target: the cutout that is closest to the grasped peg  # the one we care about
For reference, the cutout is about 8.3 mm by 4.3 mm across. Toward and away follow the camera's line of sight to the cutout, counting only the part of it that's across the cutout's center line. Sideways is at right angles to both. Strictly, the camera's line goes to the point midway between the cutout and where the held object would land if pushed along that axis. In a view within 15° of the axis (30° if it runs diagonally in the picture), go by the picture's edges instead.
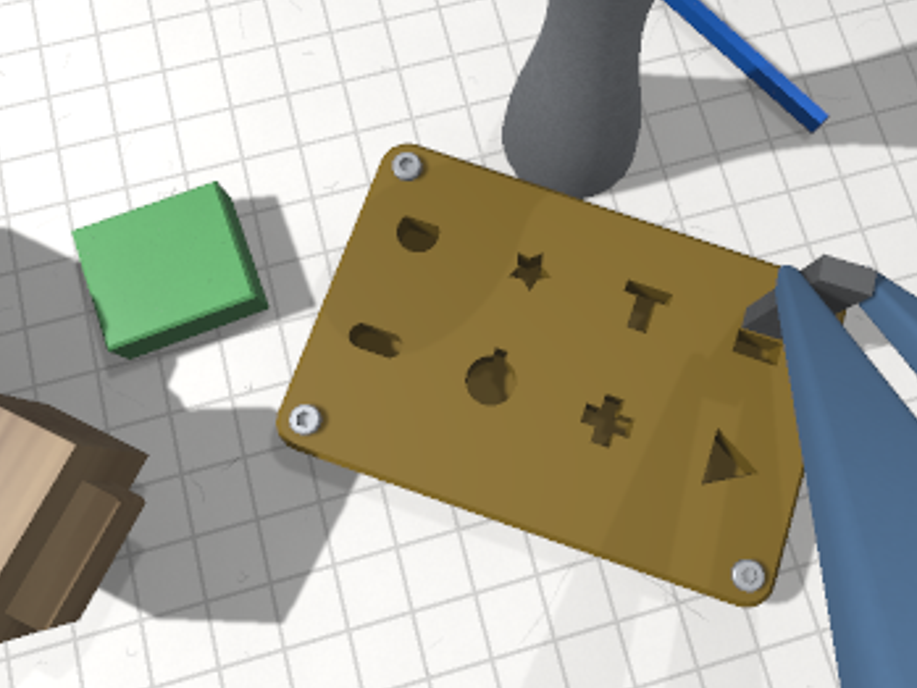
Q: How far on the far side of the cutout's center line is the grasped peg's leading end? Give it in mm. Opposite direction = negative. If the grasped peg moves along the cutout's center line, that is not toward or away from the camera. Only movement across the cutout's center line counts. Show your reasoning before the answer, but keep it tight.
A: Tip at [764, 324], cutout at [758, 347]
Gap along the axis ≈ 0.3 mm
Pushed straight in, it lands at [764, 324]
Its miss has a component of 17.6 px farther from the camera
Scale that way ≈ 5.28 px/mm
Offset = 17.6 / 5.28 = 3.3 mm
Final answer: 3.3

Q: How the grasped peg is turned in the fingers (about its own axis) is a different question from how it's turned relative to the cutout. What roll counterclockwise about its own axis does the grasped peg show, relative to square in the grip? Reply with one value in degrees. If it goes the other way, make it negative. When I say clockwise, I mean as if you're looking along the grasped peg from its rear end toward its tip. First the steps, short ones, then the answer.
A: Across its tip, its midline runs from [743, 317] to [785, 330]
Square in the fingers, that would run from [743, 324] to [786, 324]
So it's rolled about 17° clockwise
Final answer: -17

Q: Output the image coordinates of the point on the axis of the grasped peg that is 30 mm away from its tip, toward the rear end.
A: [842, 278]

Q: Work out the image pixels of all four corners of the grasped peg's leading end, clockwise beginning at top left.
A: [746, 307], [788, 320], [783, 340], [741, 328]

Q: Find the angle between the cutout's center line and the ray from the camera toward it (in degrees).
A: 22°

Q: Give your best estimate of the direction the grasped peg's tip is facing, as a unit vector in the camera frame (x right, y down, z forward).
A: [-0.06, 0.21, 0.98]

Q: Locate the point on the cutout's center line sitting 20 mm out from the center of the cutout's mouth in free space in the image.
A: [800, 323]
